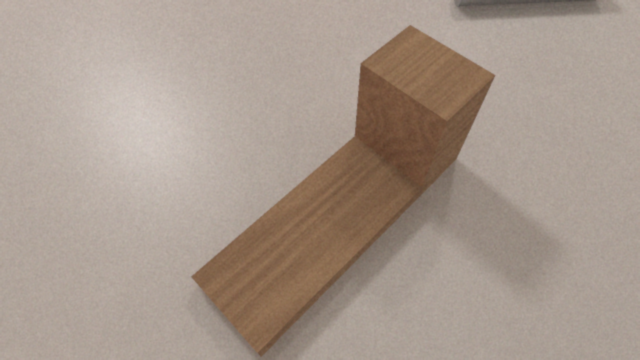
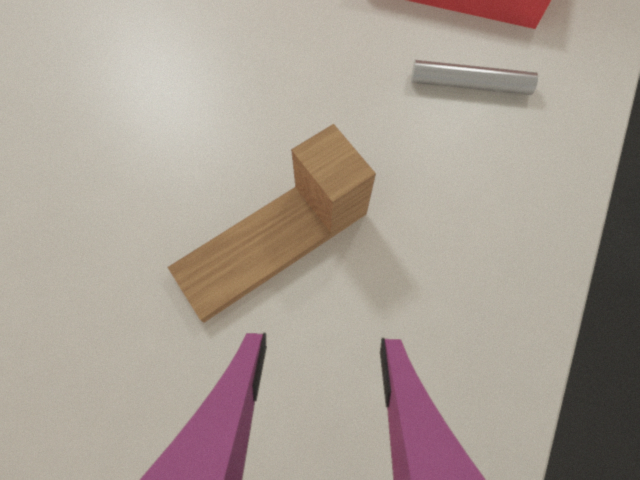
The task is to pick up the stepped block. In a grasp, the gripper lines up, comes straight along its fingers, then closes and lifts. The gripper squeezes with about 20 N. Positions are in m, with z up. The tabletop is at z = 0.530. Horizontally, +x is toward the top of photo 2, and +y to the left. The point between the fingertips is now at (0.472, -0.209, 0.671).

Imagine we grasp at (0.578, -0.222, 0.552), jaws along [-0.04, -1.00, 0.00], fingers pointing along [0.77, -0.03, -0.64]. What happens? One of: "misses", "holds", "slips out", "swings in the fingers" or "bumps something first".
slips out
